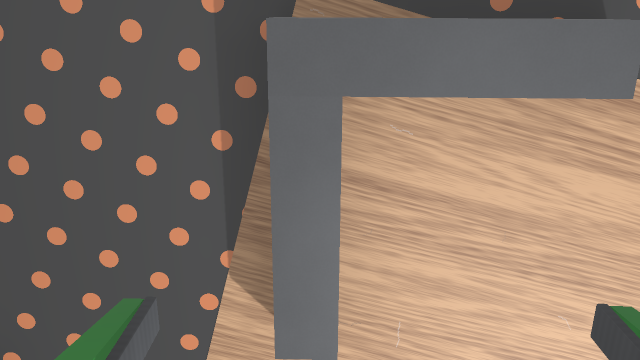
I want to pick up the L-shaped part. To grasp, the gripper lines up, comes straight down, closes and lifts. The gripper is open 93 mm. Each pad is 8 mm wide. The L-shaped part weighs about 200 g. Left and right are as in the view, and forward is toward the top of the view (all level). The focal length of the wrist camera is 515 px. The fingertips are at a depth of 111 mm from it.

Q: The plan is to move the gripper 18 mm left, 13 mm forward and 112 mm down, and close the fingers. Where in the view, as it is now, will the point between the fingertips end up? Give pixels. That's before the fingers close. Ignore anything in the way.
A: [309, 135]

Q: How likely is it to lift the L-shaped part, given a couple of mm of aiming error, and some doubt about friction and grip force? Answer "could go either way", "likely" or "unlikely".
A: likely

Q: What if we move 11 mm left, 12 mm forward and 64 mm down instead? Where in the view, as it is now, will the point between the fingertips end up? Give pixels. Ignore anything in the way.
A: [325, 173]
